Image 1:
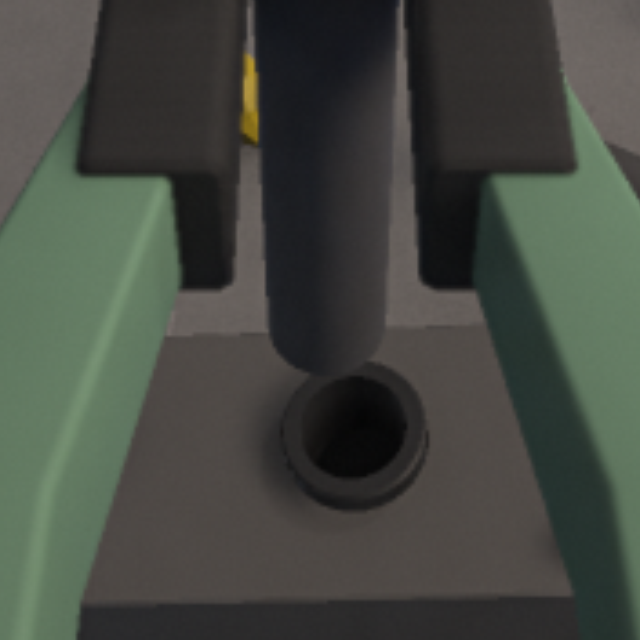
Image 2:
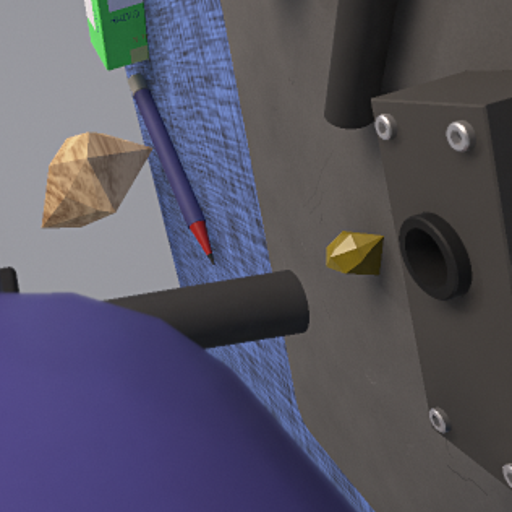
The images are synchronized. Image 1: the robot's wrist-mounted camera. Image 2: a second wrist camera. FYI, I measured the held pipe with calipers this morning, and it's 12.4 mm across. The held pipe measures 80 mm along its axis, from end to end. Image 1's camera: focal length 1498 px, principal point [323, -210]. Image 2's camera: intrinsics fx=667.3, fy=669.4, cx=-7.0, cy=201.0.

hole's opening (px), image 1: [353, 426]
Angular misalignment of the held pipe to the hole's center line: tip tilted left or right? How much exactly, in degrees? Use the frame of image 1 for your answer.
6.5 degrees left
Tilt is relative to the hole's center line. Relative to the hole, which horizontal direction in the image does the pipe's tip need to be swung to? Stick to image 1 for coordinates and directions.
Right
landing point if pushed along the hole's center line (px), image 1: [354, 452]
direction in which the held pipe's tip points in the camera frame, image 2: [0.99, -0.17, -0.03]
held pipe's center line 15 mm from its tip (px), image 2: [218, 313]
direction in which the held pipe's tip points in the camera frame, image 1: [0.00, 0.78, 0.63]
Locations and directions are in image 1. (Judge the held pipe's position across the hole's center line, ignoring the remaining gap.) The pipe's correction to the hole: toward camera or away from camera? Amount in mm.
Away from camera, 3.1 mm.
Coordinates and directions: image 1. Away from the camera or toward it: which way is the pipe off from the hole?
toward
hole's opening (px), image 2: [425, 258]
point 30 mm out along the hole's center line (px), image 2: [277, 300]
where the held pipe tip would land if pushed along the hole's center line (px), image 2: [435, 261]
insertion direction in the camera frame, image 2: [0.96, -0.28, -0.04]
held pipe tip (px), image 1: [326, 321]
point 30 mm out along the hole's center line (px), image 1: [322, 283]
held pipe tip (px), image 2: [294, 301]
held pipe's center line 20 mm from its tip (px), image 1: [326, 206]
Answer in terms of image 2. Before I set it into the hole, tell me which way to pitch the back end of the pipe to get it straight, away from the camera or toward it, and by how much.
Away from the camera by 2.5°
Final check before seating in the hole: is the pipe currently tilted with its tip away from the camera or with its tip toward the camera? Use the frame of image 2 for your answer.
It is tilted with its tip 2.5° away from the camera.
